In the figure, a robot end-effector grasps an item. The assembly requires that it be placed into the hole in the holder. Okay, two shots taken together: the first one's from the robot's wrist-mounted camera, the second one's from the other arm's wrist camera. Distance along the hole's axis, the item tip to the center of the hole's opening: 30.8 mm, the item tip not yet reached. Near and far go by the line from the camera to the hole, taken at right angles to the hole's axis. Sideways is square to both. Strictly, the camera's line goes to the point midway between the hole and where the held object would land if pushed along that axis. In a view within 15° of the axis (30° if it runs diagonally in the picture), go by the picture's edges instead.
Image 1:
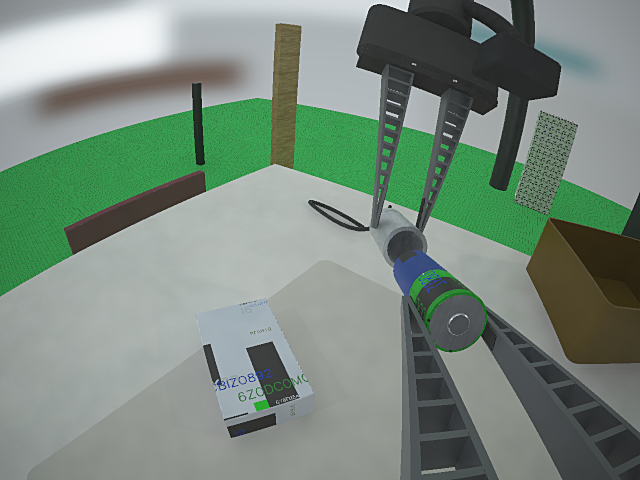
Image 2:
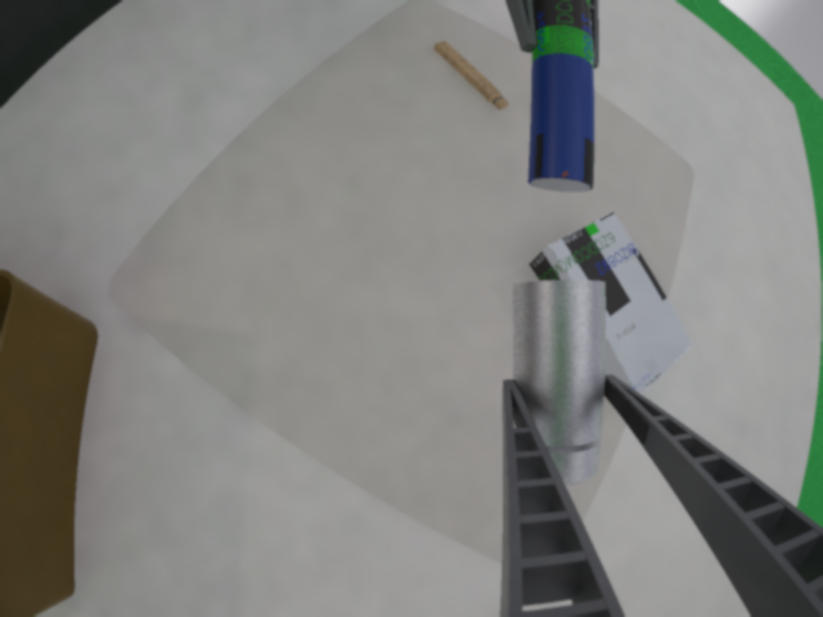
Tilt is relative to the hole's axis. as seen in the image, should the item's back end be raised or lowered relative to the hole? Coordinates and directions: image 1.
it should be lowered.
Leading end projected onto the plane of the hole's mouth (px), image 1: (399, 250)
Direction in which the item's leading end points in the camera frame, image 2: [-0.09, 0.99, 0.10]
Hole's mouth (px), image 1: (405, 248)
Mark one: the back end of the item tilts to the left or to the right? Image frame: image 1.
left
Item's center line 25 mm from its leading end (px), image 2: (562, 112)
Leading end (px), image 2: (560, 185)
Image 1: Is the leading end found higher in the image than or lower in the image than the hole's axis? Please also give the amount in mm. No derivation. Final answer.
1.3 mm lower
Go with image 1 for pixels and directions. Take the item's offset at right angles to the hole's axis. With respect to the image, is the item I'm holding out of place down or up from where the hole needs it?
down
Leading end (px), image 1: (413, 269)
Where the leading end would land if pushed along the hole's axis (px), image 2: (565, 284)
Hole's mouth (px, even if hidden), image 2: (558, 283)
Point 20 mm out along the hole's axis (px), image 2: (555, 217)
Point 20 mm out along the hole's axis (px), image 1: (414, 260)
